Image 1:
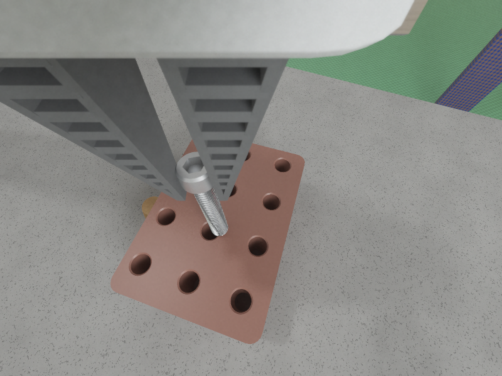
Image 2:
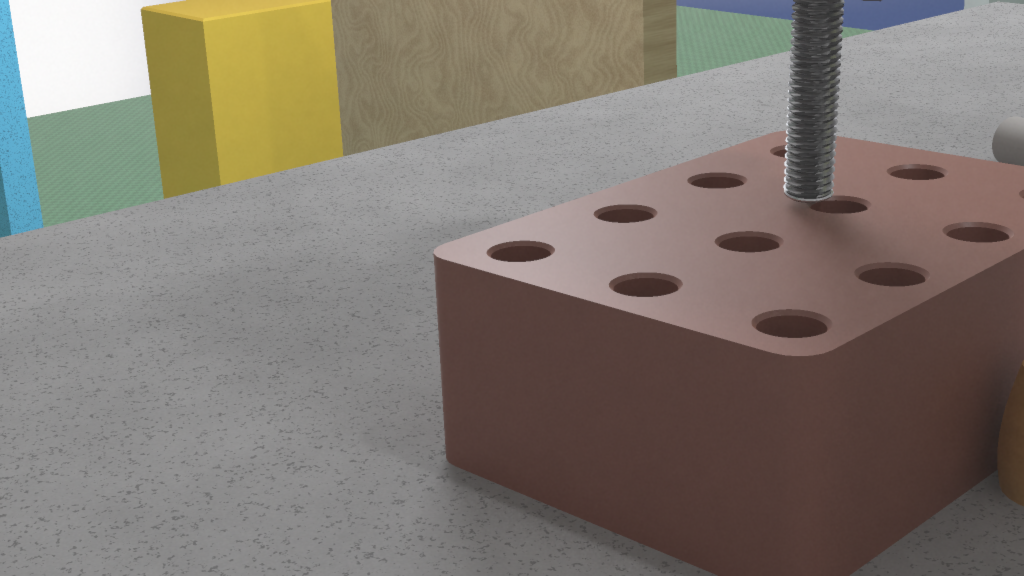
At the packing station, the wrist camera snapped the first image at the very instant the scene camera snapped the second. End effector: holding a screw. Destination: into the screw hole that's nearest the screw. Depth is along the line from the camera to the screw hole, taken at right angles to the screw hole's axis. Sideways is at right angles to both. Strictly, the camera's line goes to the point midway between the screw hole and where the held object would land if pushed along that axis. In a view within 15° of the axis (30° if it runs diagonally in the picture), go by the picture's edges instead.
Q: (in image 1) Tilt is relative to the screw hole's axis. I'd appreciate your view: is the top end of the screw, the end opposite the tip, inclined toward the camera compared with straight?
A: No

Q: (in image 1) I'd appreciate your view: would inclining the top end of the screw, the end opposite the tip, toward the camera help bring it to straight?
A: Yes

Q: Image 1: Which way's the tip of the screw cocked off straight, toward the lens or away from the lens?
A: Toward

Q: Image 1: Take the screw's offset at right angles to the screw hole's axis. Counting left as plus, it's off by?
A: -7 mm

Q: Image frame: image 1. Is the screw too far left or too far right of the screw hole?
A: right

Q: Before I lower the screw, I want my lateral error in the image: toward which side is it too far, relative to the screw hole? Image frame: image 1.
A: The right.
